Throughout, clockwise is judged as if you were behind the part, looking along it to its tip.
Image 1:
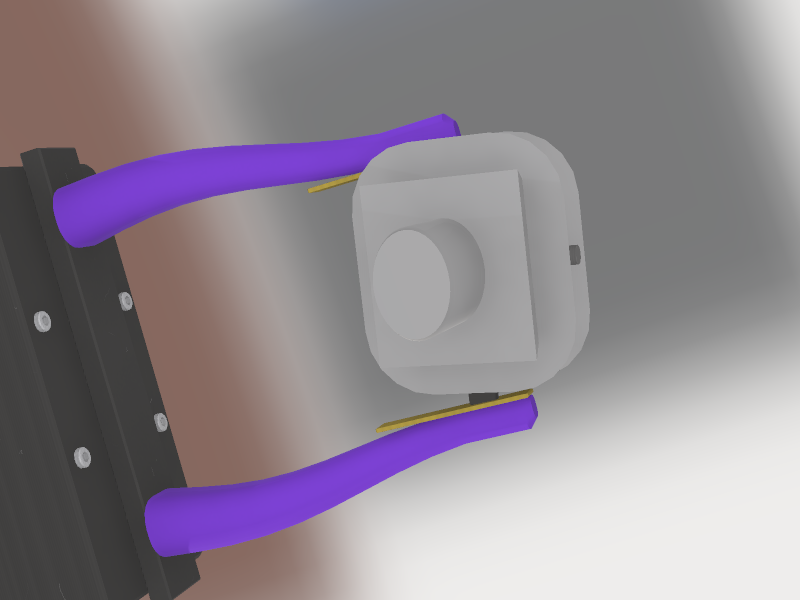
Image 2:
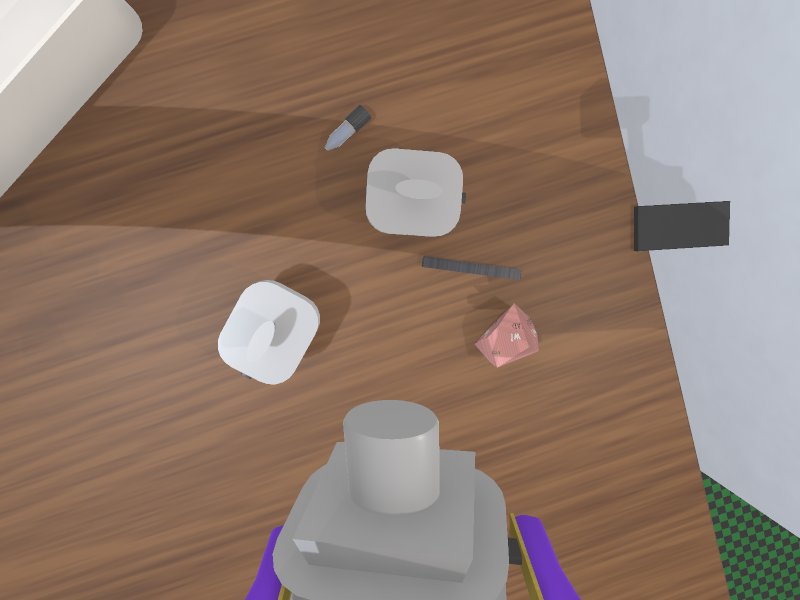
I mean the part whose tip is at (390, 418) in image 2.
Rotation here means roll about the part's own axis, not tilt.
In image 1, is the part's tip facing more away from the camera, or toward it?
toward
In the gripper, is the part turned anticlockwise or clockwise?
anticlockwise
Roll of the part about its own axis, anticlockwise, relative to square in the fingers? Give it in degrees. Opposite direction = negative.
10
